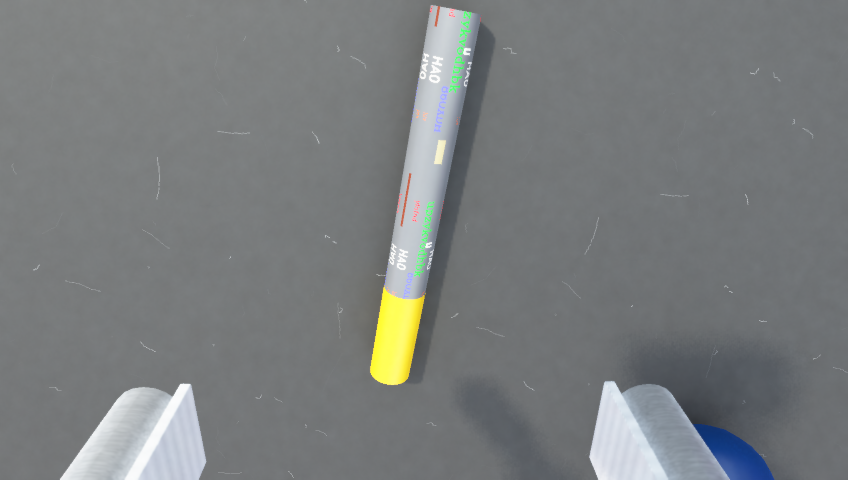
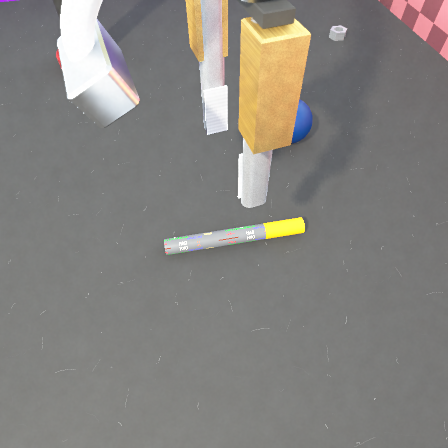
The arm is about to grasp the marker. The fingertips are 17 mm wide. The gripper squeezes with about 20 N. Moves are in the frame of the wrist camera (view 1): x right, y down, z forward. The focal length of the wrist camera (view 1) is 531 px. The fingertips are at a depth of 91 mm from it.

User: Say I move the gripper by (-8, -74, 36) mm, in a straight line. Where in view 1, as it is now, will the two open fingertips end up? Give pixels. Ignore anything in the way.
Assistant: (231, 57) and (515, 62)

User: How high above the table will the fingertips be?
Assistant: 53 mm

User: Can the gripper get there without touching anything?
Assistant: Yes.

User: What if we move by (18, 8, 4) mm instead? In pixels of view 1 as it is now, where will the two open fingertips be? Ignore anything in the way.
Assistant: (312, 463) and (689, 458)

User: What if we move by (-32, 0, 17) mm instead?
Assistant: (74, 394) and (413, 392)
